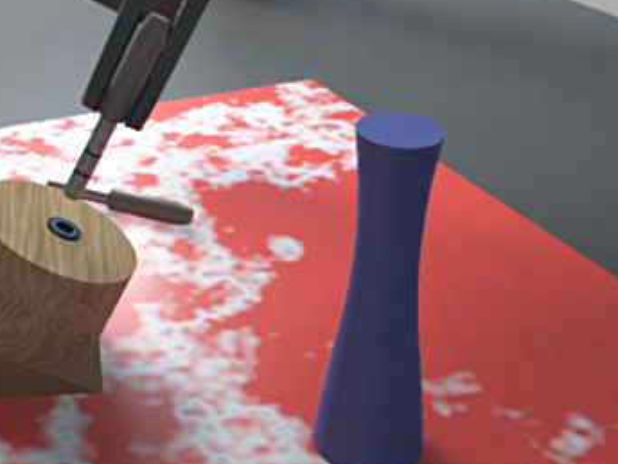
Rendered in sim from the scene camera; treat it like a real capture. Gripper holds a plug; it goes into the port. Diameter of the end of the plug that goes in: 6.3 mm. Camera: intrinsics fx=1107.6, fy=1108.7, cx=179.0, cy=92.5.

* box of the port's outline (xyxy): [55, 221, 74, 233]

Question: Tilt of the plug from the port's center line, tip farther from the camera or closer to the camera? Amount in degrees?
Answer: closer, 6°

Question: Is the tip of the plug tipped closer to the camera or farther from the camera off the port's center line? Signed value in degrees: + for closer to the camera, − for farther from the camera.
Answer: 6
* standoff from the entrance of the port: 8.6 mm
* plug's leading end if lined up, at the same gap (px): (75, 205)

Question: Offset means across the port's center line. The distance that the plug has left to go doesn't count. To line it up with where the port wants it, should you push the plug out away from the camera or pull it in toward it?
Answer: Pull in

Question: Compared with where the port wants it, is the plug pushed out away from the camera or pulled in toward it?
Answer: Pushed out
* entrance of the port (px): (64, 227)
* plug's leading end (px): (70, 197)
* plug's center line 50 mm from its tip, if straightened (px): (136, 64)
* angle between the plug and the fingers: 54°
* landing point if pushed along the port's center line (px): (59, 219)
